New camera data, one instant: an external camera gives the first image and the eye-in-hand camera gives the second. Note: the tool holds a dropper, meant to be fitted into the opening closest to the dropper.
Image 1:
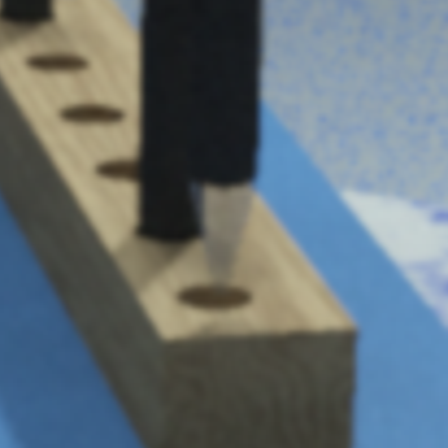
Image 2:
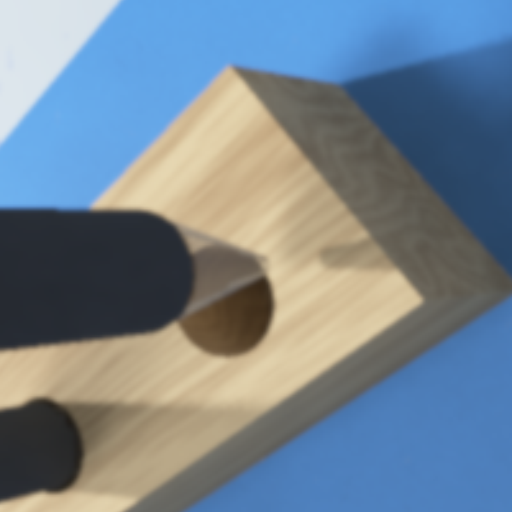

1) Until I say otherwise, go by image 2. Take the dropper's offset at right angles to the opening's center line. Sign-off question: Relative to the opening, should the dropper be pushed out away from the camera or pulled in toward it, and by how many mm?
Out away from the camera, 7.0 mm

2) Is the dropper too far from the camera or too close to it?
Too close to the camera, by 7.0 mm.
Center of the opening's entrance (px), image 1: (214, 297)
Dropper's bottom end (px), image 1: (220, 294)
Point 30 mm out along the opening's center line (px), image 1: (218, 117)
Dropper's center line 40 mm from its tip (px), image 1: (226, 50)
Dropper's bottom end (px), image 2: (260, 265)
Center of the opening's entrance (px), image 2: (221, 300)
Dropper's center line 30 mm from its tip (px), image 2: (65, 275)
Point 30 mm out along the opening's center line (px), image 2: (31, 317)
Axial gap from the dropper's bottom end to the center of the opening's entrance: 3.4 mm
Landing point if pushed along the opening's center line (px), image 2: (278, 264)
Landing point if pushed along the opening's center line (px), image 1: (220, 314)
